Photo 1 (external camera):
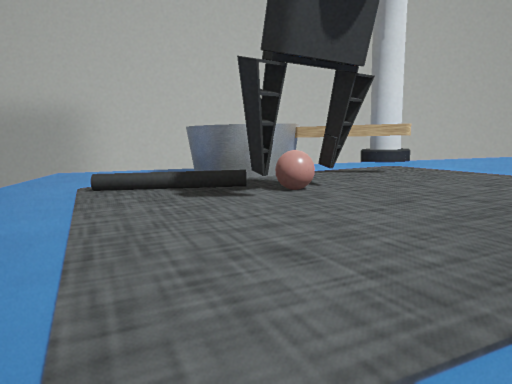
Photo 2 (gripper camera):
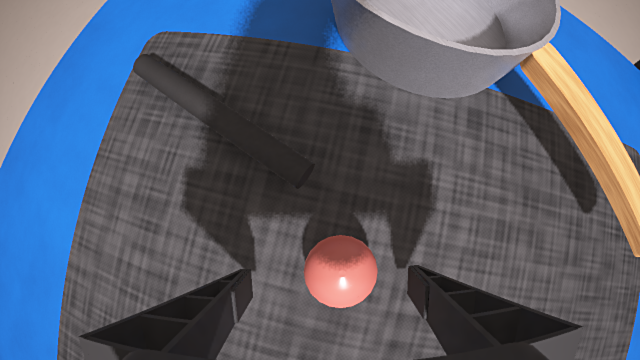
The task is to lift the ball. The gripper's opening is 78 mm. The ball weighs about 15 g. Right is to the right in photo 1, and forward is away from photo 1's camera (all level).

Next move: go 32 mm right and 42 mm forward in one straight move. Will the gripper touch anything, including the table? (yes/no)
yes
